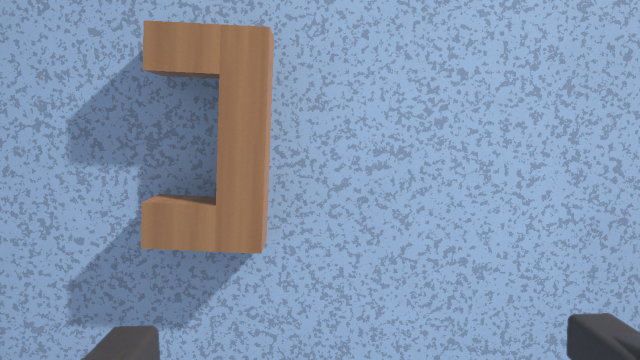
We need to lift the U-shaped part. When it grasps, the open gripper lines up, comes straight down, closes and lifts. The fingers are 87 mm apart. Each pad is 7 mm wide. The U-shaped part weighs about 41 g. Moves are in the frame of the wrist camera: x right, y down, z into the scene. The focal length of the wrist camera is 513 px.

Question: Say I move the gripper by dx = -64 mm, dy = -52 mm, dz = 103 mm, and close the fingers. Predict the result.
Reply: It's held firmly, and lifts cleanly.
